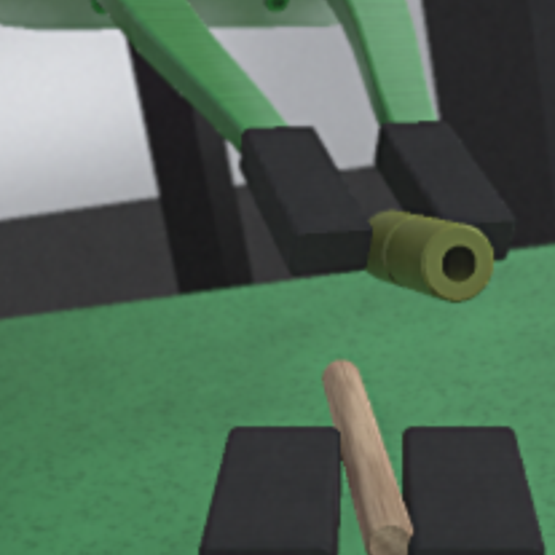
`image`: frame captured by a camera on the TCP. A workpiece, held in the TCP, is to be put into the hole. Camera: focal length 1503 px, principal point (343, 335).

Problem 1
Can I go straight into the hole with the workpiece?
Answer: No. Tilt the workpiece's rear end 11° up in the image and 11° farther from the camera, pivoting on its leading end. Move the workpiece 17 mm up in the image and 13 mm farther from the camera. Then slide it straight in.
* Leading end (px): (340, 377)
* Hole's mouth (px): (459, 263)
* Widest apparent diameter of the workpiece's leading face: 38 px
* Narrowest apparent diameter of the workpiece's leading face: 36 px
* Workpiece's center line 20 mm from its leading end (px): (358, 436)
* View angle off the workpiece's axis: 17°
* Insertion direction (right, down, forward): [-0.33, -0.15, 0.93]
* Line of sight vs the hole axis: 24°
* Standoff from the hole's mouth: 11 mm
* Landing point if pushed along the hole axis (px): (309, 360)
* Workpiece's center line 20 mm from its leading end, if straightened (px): (409, 413)
